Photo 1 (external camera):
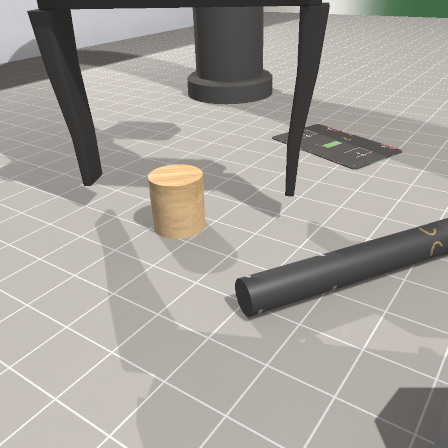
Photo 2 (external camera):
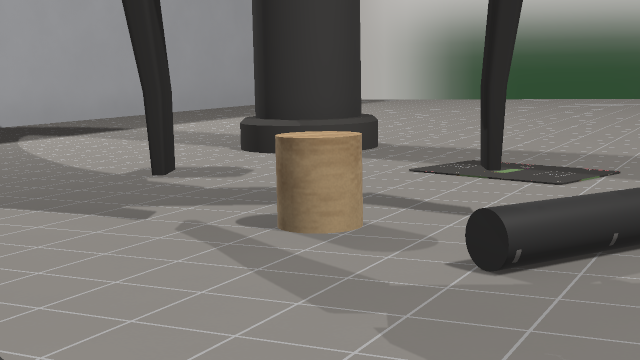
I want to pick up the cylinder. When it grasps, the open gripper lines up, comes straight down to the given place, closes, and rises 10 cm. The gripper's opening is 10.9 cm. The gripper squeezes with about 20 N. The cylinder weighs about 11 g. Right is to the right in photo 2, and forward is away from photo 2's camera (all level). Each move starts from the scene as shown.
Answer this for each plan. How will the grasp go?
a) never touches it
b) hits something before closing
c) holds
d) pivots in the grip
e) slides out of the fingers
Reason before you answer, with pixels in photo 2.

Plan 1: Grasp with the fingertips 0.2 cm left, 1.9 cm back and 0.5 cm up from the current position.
Open fingertips: [154, 163] and [488, 157]
Their height above the table: 2.2 cm
Way in: clear.
The fingers overlap it by 0.9 cm from their tips.
Width at the pads: 2.7 cm
Once gripped, the pads press on it head-on.
Weight: about 11 g
Center of mass: [319, 180], 0.0 cm horizontally from the middle of where it's gripped
The pads can hold that.
Answer: c

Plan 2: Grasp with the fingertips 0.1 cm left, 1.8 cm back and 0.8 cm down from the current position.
Open fingertips: [158, 202] and [490, 197]
Their height above the table: 0.8 cm
Way in: clear.
The fingers overlap it by 2.2 cm from their tips.
Width at the pads: 2.7 cm
Once gripped, the pads press on it head-on.
Weight: about 11 g
Center of mass: [319, 180], 0.0 cm horizontally from the middle of where it's gripped
The pads can hold that.
Answer: c

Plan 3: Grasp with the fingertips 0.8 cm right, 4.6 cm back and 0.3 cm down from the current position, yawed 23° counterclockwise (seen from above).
Open fingertips: [171, 209] and [510, 183]
Their height above the table: 1.4 cm
Way in: clear.
Between the pads: nothing. They close 0.6 cm to the side of it.
Answer: a

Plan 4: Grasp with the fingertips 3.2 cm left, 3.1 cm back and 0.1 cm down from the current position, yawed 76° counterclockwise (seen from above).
Open fingertips: [140, 214] and [281, 166]
Their height above the table: 1.5 cm
Way in: clear.
Between the pads: nothing. They close 0.2 cm to the side of it.
Answer: a

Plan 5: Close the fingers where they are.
Open fingertips: [170, 172] and [483, 167]
Their height above the table: 1.6 cm
Way in: clear.
The fingers overlap it by 1.4 cm from their tips.
They meet a corner or a slope.
That's too steep for friction to hold.
Answer: e

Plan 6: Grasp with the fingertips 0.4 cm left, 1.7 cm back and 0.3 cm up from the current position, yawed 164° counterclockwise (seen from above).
Open fingertips: [166, 164] and [482, 169]
Their height above the table: 1.9 cm
Way in: clear.
The fingers overlap it by 1.1 cm from their tips.
Width at the pads: 2.7 cm
Once gripped, the pads press on it head-on.
Weight: about 11 g
Center of mass: [319, 180], 0.1 cm horizontally from the middle of where it's gripped
The pads can hold that.
Answer: c

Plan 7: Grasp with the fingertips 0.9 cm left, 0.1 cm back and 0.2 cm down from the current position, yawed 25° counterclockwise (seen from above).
Open fingertips: [142, 186] and [436, 166]
Their height above the table: 1.4 cm
Way in: clear.
The fingers overlap it by 1.6 cm from their tips.
They meet a corner or a slope.
That's too steep for friction to hold.
Answer: e
